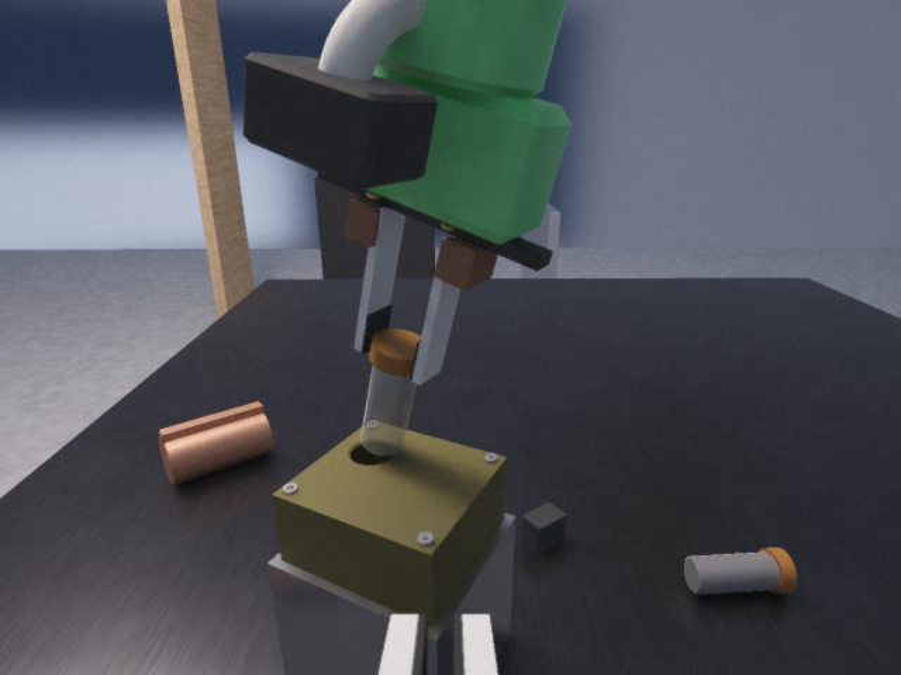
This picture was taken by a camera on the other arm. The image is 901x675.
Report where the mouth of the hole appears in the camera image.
[372, 451]
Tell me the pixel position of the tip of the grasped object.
[381, 442]
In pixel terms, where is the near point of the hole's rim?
[373, 463]
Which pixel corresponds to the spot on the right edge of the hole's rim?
[395, 449]
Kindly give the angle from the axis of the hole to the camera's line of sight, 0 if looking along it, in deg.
57.9°
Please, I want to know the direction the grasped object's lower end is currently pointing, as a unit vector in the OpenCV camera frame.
[-0.21, 0.85, 0.49]
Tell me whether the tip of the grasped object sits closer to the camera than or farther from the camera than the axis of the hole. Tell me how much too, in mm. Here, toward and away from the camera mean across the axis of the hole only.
closer, 1 mm
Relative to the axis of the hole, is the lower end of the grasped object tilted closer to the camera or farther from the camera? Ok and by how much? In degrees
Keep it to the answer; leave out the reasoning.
farther, 11.0°
